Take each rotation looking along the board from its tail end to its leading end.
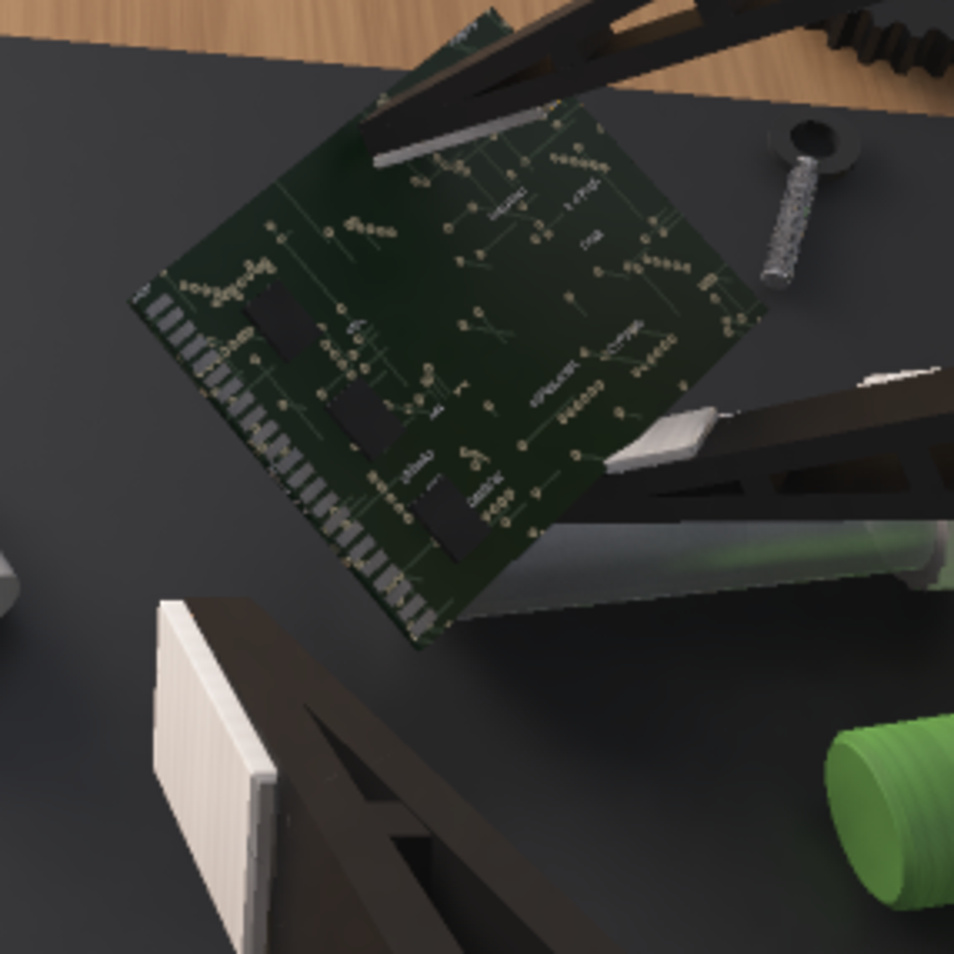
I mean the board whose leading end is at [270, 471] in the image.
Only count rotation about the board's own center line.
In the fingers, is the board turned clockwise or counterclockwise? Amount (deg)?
clockwise, 17 degrees
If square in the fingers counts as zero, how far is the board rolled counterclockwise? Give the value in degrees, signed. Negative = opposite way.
-17
